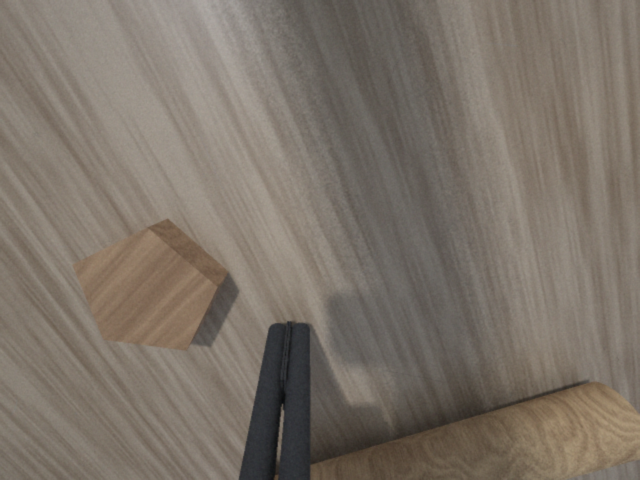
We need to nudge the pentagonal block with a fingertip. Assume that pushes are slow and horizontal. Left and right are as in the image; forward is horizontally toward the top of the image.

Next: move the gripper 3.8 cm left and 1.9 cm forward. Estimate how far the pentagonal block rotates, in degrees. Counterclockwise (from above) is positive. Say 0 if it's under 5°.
0

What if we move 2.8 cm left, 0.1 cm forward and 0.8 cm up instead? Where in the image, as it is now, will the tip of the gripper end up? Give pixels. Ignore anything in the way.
(218, 345)
